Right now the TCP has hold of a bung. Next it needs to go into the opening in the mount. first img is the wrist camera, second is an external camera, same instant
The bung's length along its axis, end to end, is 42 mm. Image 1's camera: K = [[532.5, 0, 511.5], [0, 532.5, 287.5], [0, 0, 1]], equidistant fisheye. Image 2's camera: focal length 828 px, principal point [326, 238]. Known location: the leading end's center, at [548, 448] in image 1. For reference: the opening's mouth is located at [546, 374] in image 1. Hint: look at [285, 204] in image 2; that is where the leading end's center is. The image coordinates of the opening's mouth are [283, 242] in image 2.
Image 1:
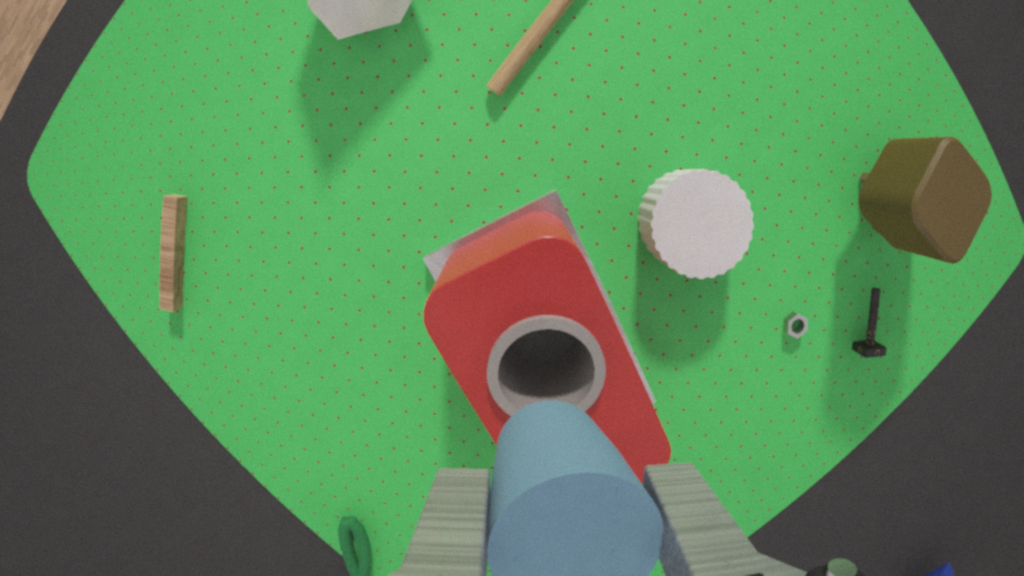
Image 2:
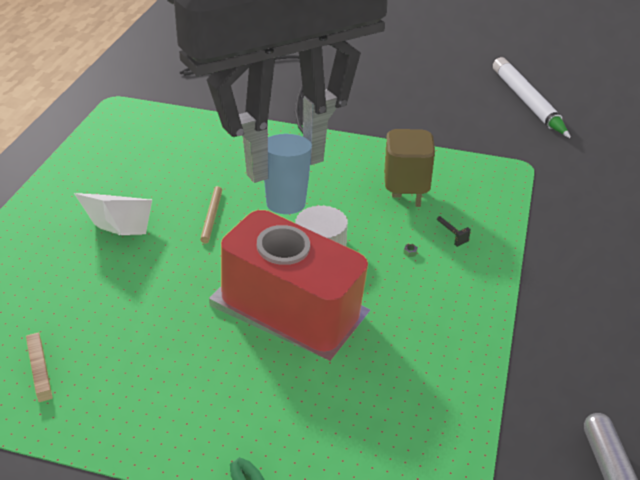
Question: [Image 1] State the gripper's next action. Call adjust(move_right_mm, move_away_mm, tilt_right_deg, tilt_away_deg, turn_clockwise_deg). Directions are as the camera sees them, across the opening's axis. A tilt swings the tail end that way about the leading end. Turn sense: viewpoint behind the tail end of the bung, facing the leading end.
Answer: adjust(1.9, -2.2, -4, 8, 0)

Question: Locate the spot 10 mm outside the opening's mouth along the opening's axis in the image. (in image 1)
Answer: [548, 389]

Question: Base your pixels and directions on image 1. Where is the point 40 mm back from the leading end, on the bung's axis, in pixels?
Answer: [575, 544]

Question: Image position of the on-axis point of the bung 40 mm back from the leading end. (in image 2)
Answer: [286, 147]

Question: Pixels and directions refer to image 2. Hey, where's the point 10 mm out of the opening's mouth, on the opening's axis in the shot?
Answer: [284, 231]

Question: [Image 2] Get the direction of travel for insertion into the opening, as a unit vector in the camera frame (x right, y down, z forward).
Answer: [-0.08, 0.74, 0.67]

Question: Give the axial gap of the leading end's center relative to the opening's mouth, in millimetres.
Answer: 36 mm

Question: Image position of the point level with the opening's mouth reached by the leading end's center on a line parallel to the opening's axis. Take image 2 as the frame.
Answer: [283, 245]

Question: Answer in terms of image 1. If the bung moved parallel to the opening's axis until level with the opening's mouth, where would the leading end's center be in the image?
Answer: [541, 382]

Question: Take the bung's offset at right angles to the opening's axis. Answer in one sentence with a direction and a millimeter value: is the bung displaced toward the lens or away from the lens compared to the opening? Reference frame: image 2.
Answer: It is displaced 3 mm toward the lens.

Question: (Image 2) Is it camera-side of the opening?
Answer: Yes.
